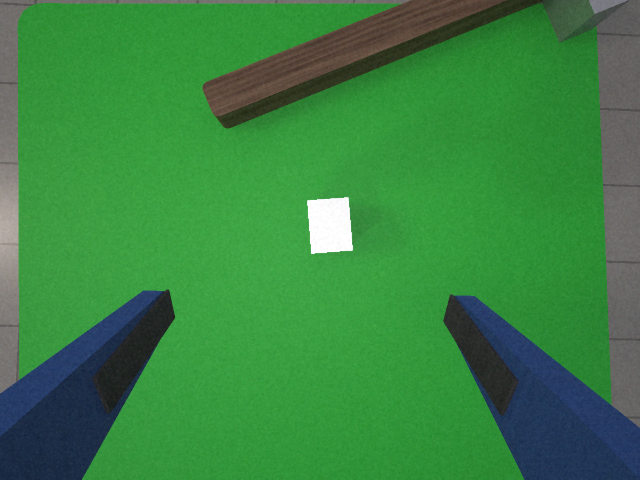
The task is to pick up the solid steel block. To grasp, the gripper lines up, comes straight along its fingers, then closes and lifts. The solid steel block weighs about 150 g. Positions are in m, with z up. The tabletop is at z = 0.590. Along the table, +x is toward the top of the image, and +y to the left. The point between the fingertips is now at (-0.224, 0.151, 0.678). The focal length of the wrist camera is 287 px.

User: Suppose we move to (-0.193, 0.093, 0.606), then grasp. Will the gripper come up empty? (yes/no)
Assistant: yes

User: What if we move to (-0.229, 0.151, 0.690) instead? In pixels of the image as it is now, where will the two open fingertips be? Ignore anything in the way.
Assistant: (152, 331) and (465, 335)

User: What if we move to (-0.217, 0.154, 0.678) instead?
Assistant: (163, 283) and (436, 287)
